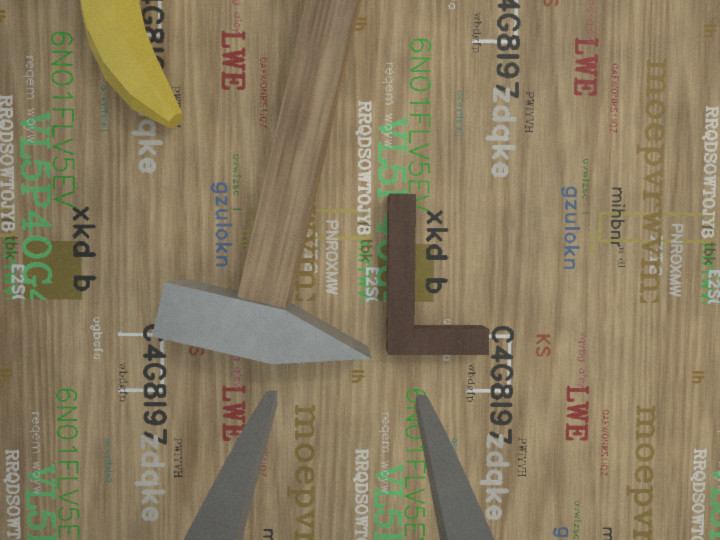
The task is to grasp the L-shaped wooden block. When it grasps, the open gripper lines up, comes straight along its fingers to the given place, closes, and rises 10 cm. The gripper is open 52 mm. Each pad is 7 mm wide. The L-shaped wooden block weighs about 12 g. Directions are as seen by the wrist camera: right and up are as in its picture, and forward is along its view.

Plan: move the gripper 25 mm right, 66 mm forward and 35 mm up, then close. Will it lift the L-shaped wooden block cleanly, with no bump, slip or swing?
Yes.

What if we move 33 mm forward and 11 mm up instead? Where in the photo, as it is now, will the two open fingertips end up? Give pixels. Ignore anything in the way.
(292, 349) and (406, 352)

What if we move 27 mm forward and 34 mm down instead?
(289, 455) and (407, 458)

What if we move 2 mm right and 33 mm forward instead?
(296, 374) and (410, 377)

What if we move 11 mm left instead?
(247, 396) and (385, 400)
